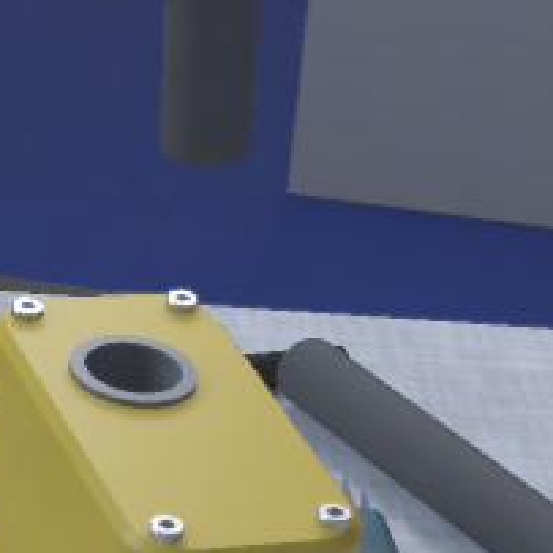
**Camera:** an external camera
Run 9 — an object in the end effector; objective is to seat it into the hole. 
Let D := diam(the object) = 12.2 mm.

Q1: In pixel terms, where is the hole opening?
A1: x=133, y=367
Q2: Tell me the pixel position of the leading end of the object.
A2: x=206, y=144
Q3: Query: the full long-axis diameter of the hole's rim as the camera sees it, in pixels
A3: 99 px
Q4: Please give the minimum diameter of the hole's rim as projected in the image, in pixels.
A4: 49 px
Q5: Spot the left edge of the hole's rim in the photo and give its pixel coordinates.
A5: x=85, y=359
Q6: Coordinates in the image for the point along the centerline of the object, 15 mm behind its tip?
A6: x=211, y=39
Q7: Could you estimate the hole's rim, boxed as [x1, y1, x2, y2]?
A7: [84, 342, 182, 393]
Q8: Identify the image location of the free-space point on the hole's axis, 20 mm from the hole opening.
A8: x=156, y=238
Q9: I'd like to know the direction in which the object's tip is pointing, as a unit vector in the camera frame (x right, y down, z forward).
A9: [0.01, 0.76, 0.65]
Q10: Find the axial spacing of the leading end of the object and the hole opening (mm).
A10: 35 mm
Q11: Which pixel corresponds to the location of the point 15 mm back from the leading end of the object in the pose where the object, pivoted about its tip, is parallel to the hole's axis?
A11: x=226, y=38
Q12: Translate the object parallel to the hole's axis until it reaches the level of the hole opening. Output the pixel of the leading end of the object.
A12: x=164, y=373
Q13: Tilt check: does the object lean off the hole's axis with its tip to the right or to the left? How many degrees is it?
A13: right, 7.0°
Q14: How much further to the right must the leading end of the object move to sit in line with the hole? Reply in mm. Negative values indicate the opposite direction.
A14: -4
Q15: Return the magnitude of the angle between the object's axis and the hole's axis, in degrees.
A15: 7.8°
